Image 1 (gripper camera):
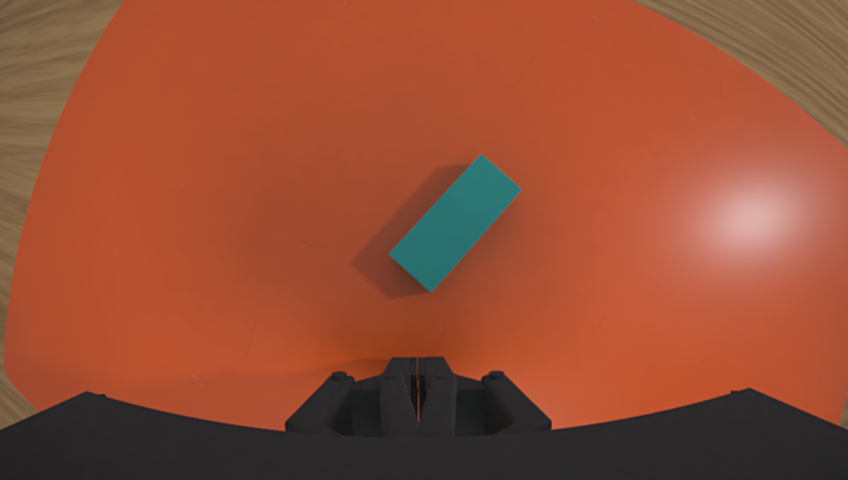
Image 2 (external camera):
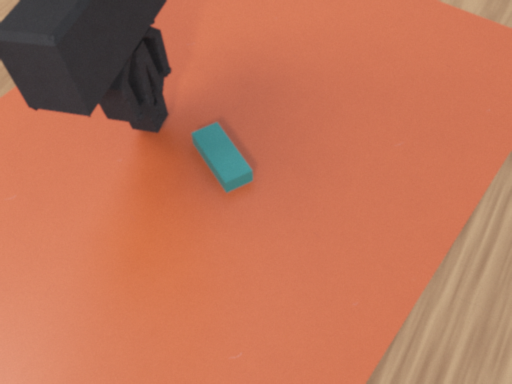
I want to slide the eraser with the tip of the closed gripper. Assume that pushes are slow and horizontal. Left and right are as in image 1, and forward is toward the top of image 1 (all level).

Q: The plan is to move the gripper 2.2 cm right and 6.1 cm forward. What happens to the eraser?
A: It slides along with almost no turn.

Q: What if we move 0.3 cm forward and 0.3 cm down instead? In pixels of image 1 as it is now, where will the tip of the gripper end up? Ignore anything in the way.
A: [417, 374]
